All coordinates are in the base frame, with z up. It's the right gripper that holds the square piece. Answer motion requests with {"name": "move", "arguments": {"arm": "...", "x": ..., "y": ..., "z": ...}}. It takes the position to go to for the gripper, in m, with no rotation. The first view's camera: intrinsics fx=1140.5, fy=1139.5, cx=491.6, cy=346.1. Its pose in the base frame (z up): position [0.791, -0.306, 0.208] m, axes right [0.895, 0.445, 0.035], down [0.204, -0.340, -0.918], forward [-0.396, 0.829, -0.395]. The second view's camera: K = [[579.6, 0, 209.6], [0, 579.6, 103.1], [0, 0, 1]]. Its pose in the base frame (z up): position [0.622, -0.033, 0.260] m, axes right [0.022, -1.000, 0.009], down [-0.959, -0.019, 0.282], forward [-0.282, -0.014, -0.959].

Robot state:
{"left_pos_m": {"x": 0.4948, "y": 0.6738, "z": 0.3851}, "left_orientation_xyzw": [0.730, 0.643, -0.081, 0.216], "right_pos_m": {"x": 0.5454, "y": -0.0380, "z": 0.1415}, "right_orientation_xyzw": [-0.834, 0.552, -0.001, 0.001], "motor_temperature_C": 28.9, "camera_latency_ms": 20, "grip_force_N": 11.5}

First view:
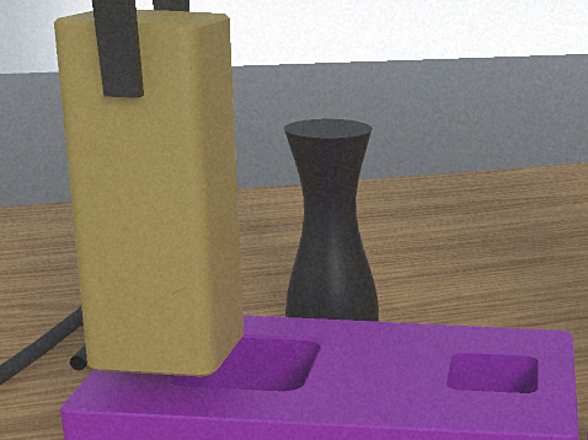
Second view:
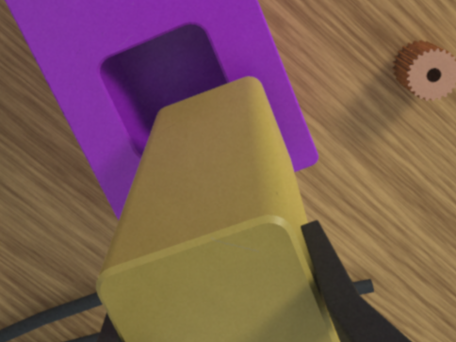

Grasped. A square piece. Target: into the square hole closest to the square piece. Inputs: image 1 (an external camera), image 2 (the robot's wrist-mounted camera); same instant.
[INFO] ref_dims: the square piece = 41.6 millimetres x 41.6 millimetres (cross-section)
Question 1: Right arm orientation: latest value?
[-0.834, 0.552, -0.001, 0.001]

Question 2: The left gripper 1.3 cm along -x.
{"name": "move", "arguments": {"arm": "left", "x": 0.4818, "y": 0.6738, "z": 0.3851}}
